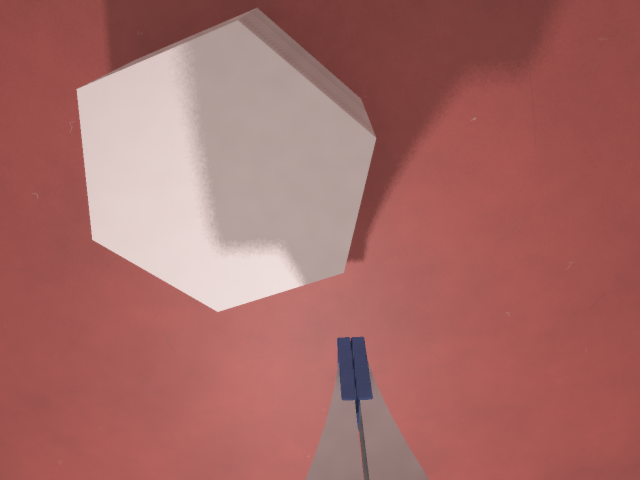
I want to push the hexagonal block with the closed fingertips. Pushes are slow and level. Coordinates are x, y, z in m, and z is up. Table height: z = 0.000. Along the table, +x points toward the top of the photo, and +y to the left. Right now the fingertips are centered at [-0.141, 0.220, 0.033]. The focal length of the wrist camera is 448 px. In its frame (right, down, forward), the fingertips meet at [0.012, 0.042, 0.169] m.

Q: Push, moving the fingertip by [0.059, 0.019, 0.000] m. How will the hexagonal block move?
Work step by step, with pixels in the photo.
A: The push goes from [350, 352] to [297, 214].
In the photo, it goes mostly up.
The center of mass is at [236, 163]. Projected to the push's height, it's at [231, 178].
The push's line passes right of the center of mass.
Pushing up, right of the center of mass, turns it counterclockwise.
Answer: It slides, and turns counterclockwise by about 15° (seen from above).

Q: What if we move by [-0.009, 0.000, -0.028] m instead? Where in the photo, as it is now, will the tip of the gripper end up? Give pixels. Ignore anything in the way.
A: [345, 321]

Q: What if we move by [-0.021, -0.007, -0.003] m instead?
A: [365, 384]

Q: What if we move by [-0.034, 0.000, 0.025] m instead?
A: [352, 468]

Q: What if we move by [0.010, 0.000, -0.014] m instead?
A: [348, 308]

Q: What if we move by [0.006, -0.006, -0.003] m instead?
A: [367, 334]
